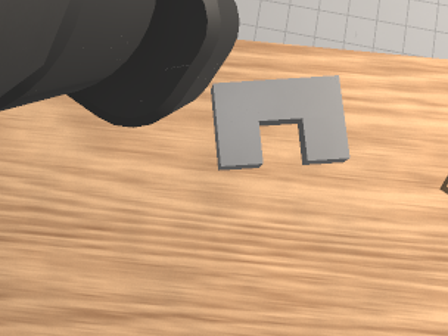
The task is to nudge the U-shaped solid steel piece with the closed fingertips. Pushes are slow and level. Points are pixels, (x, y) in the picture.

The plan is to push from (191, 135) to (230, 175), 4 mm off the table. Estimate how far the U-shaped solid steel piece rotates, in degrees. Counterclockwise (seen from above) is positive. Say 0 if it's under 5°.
23
